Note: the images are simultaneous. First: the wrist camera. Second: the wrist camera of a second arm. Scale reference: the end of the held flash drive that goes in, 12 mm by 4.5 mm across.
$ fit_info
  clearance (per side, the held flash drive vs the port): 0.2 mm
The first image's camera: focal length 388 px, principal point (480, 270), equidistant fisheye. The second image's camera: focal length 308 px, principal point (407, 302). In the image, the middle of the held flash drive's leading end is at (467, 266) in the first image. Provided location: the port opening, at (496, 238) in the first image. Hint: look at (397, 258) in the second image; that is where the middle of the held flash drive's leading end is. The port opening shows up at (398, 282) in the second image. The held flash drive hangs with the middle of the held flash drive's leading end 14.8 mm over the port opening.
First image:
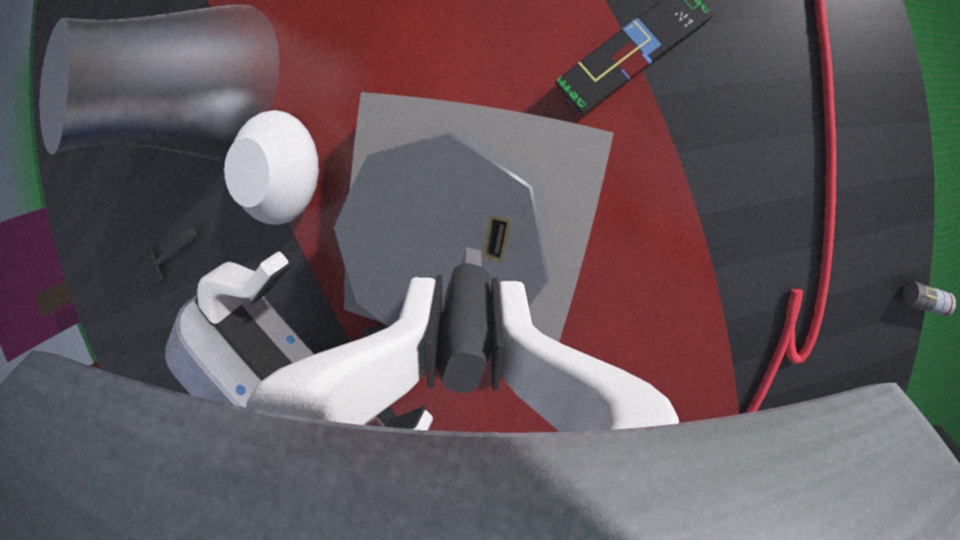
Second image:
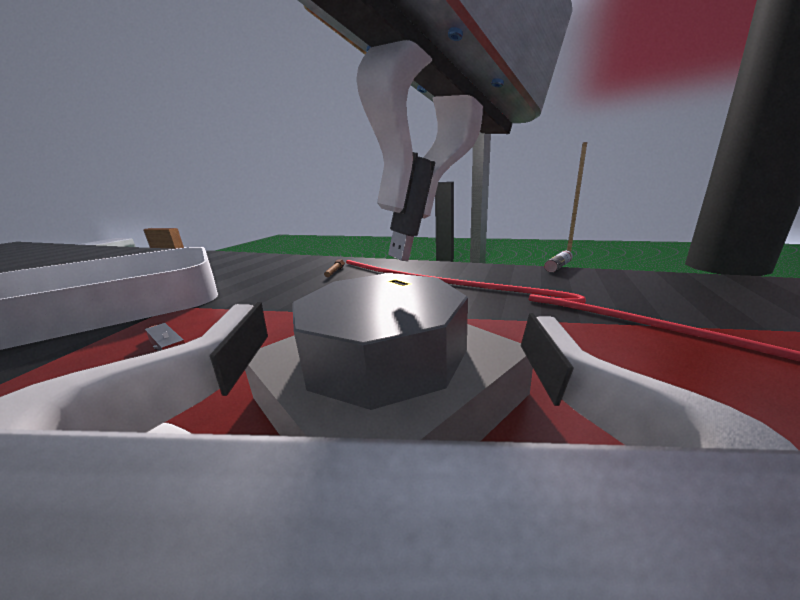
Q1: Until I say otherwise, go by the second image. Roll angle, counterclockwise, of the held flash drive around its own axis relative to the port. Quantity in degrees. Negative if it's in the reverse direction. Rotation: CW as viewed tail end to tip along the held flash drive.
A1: -9

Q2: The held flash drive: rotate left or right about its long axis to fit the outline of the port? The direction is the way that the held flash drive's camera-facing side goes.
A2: right

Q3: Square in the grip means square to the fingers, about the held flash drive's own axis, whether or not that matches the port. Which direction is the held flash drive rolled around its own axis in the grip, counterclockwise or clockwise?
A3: clockwise

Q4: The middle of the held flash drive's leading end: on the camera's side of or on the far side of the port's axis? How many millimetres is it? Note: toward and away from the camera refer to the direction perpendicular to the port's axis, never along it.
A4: camera's side, 7.2 mm

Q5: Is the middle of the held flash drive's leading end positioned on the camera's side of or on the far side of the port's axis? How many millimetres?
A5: camera's side, 7.2 mm

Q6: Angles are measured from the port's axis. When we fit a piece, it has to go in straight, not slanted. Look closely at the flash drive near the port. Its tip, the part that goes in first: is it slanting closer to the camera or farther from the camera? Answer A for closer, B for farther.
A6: A

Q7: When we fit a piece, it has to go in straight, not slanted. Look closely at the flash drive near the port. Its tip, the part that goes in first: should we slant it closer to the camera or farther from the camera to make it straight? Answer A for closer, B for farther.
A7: B

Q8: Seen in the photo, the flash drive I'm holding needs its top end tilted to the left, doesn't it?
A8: Yes

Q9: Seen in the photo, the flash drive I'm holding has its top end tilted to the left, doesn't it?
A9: No

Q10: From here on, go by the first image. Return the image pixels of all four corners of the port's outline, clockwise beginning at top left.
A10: (492, 218), (507, 222), (500, 258), (485, 255)

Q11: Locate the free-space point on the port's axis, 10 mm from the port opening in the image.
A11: (489, 247)

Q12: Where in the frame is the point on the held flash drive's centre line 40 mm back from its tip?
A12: (464, 357)

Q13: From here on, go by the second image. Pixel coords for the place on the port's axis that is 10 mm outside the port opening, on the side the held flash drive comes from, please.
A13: (397, 264)

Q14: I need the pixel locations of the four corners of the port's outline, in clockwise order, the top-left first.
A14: (387, 281), (394, 279), (410, 283), (403, 286)

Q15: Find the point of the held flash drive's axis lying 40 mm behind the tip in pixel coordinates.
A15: (417, 170)

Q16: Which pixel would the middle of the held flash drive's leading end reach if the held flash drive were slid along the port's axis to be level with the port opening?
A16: (399, 287)

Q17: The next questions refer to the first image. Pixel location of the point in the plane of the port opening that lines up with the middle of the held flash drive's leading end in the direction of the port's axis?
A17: (480, 252)
